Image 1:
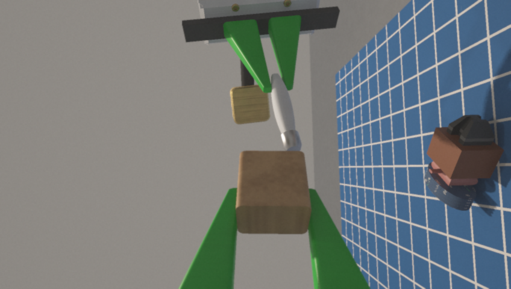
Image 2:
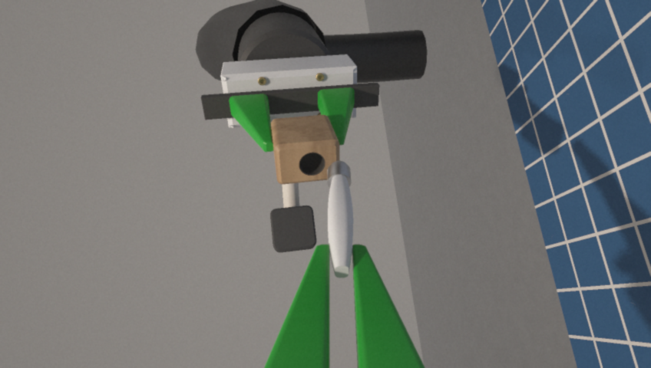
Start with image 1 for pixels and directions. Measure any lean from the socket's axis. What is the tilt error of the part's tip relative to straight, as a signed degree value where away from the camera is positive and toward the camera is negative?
+13°
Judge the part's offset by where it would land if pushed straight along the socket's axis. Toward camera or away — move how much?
5.2 mm toward the camera.
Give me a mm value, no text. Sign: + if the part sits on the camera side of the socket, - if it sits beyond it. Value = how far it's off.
-5.2
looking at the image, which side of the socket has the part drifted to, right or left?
right
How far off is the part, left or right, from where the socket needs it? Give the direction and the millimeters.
9.4 mm right
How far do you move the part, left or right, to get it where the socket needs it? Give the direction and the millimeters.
9.4 mm left
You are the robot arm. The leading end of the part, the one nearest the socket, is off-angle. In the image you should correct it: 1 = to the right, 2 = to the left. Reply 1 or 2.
2
